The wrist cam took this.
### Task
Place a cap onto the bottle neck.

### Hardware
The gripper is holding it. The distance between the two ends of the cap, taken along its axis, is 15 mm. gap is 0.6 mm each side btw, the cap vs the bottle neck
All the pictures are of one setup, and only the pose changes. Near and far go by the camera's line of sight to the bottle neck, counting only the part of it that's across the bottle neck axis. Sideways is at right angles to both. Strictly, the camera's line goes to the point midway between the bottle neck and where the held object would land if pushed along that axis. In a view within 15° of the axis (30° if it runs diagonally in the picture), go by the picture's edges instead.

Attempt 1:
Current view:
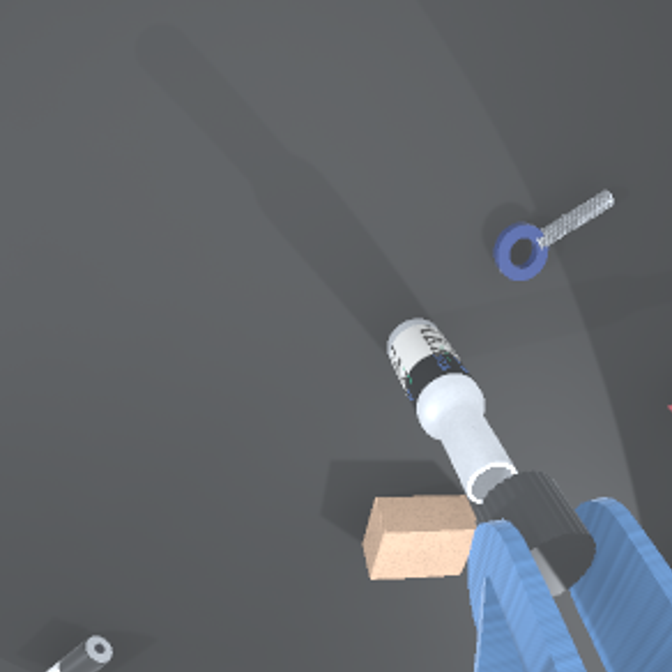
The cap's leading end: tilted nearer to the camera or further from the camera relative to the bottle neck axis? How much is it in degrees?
Further, 2°

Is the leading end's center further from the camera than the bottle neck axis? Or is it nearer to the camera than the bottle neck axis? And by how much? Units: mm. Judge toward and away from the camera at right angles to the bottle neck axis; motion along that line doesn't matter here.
Nearer, 4.0 mm

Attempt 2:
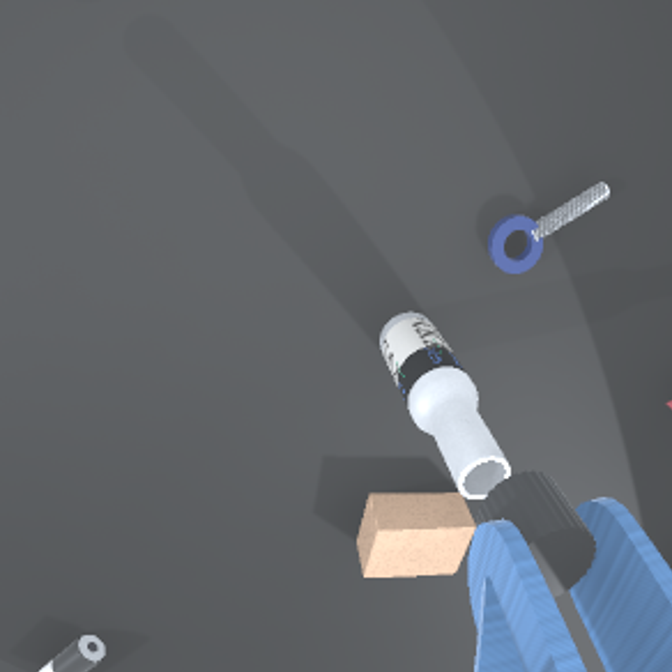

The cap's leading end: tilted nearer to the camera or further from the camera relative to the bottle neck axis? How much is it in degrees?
Further, 7°

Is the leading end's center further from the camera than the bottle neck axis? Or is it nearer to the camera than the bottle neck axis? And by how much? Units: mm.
0.0 mm

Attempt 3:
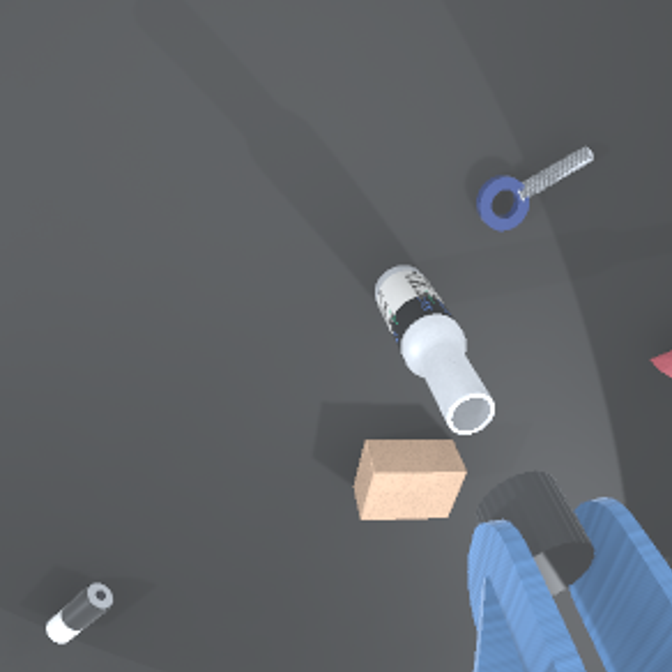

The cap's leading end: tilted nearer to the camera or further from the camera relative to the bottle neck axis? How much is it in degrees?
0°

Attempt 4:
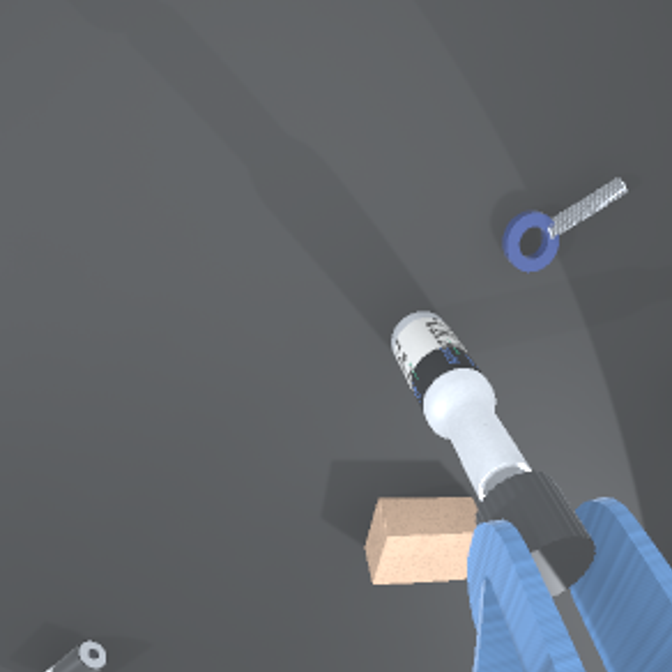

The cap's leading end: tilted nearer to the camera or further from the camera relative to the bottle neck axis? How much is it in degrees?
0°

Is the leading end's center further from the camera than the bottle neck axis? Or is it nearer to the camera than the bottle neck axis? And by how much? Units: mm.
0.0 mm

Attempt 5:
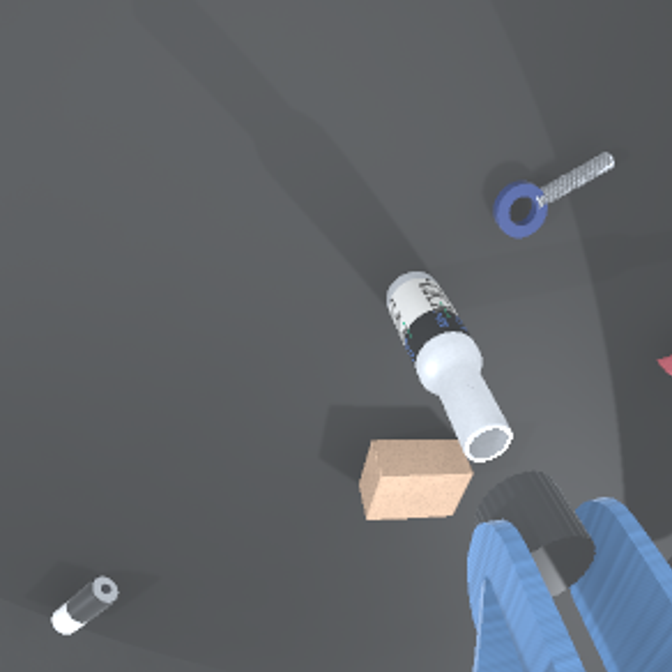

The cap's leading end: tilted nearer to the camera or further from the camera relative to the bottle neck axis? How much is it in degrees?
Further, 8°

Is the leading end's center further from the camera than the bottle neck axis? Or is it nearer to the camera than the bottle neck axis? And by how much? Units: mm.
Nearer, 5.4 mm

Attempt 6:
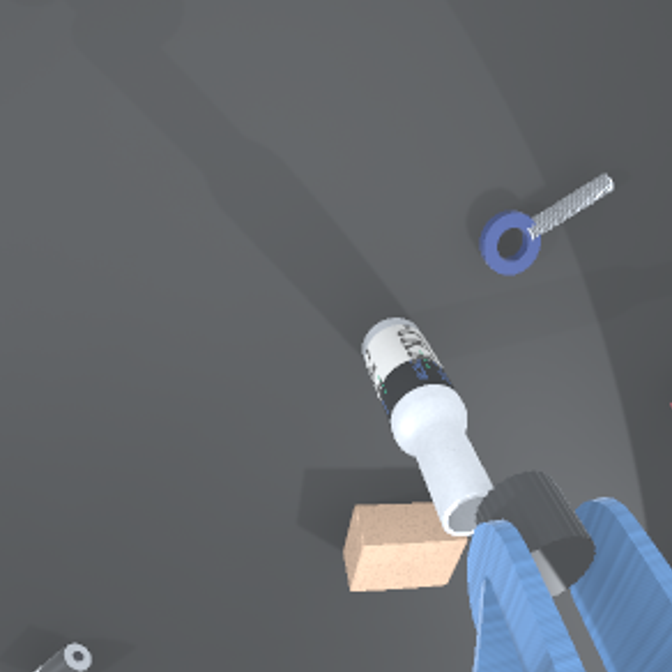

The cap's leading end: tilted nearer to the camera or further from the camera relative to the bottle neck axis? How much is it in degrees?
Further, 2°

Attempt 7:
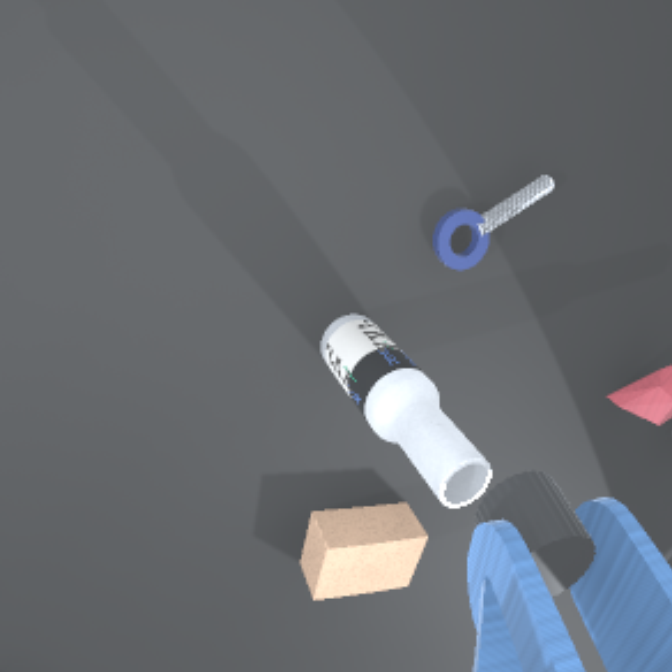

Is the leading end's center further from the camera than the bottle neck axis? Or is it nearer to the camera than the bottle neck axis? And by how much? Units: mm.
Further, 6.2 mm
